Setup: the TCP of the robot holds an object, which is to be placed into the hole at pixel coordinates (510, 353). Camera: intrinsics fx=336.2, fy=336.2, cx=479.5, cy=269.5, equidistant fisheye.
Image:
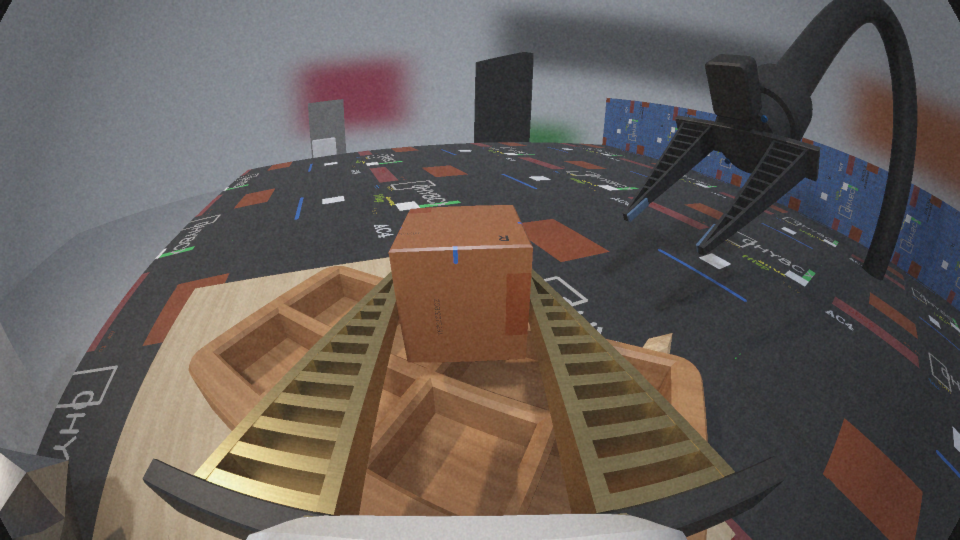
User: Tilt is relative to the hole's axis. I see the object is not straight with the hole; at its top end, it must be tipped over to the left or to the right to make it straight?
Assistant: It must be tipped to the right.
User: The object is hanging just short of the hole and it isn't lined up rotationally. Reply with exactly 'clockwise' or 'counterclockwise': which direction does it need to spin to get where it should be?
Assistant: clockwise
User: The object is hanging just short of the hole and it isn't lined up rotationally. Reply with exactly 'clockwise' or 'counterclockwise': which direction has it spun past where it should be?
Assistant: counterclockwise
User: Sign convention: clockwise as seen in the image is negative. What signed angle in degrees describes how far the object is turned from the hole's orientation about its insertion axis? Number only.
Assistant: 26.8
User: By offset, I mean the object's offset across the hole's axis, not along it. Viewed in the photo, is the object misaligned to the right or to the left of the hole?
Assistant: Left
